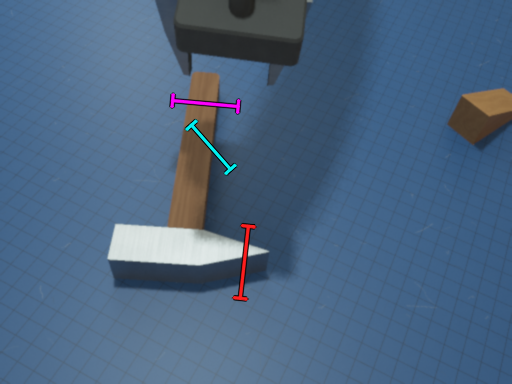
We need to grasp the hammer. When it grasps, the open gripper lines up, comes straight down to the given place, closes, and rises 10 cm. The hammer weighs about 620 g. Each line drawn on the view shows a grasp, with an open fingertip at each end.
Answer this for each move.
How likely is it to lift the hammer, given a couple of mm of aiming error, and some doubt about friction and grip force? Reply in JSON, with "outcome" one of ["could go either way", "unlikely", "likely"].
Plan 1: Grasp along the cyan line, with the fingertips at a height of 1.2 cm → {"outcome": "unlikely"}
